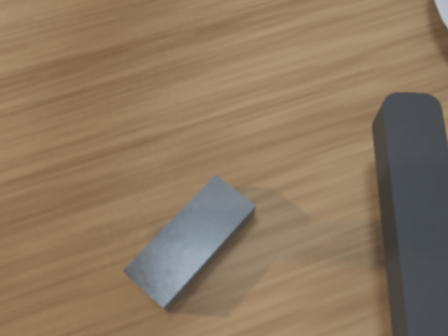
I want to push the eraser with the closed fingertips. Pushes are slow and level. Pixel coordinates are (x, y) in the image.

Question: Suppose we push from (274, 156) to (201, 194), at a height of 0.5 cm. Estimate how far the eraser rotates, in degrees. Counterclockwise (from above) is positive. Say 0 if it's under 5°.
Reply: 16

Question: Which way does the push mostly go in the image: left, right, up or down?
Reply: left
